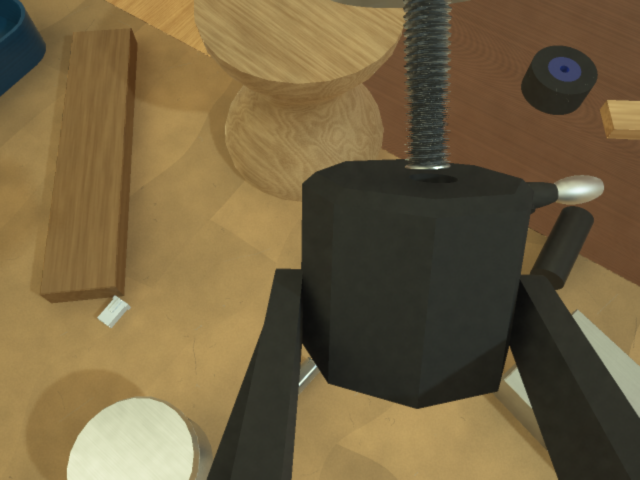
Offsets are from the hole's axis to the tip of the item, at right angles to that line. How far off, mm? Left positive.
0.9 mm
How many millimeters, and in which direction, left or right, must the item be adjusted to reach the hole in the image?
0.9 mm, right
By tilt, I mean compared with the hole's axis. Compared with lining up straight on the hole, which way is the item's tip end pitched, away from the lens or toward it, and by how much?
Toward the lens, 5.1°
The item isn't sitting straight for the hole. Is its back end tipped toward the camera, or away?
Away
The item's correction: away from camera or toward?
Away from the camera.
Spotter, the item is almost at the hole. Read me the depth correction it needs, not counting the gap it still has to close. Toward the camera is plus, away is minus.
-6.0 mm
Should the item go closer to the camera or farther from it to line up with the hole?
Farther
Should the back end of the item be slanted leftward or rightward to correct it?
It should be slanted rightward.
